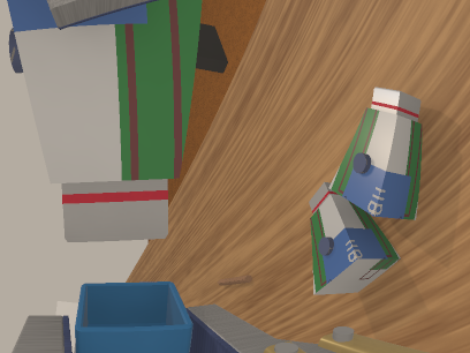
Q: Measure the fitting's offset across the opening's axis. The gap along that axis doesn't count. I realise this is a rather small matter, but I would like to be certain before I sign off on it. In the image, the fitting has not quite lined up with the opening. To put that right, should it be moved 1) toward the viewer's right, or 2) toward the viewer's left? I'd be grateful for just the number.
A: 1
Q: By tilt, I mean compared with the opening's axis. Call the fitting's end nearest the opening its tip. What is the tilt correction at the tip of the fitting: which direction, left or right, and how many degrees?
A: Left, 2°
